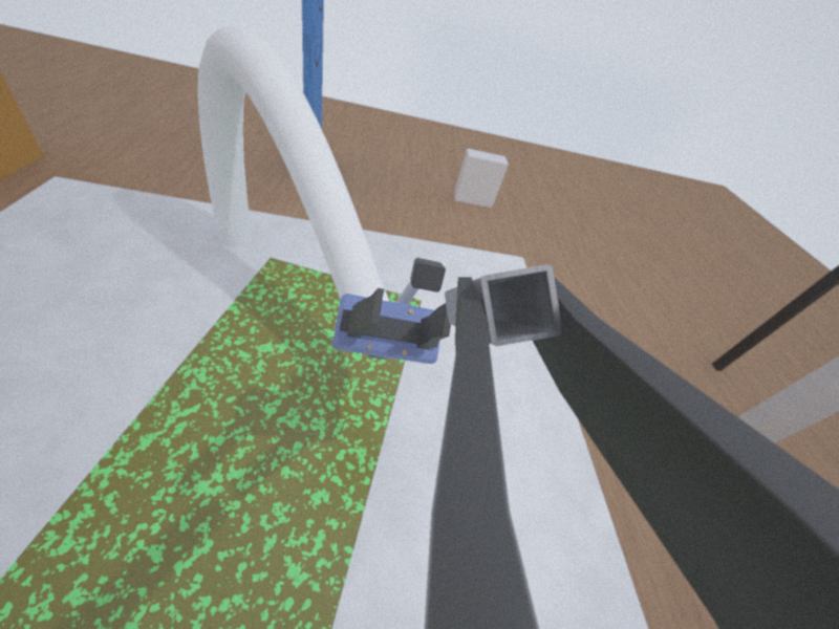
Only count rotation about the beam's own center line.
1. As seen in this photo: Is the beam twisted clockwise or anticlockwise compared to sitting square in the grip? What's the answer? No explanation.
Anticlockwise
